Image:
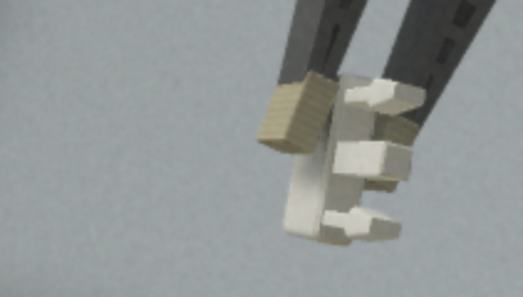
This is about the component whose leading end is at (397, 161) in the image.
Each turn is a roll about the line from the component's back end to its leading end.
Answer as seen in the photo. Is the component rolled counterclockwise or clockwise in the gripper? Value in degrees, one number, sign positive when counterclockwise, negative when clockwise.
12
